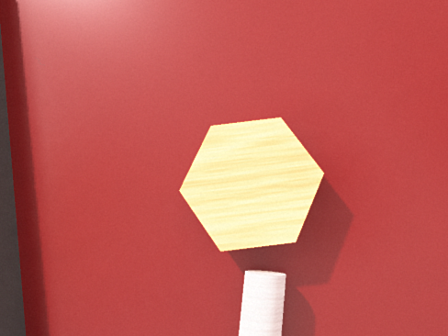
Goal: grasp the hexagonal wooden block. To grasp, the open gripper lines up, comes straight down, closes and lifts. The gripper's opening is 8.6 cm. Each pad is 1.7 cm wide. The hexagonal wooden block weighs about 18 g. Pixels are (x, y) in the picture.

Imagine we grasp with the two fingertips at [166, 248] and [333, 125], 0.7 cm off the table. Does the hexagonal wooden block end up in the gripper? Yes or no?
Yes
